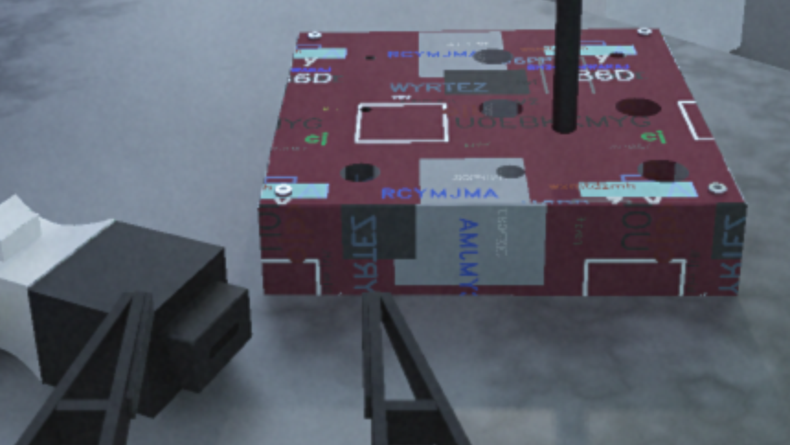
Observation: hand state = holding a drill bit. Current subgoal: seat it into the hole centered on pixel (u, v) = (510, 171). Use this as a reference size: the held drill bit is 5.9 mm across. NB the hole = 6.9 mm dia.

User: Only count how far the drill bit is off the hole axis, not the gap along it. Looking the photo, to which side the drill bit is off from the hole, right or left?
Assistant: Right

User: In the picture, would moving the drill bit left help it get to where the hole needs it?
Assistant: Yes

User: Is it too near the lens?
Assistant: No

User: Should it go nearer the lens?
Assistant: Yes
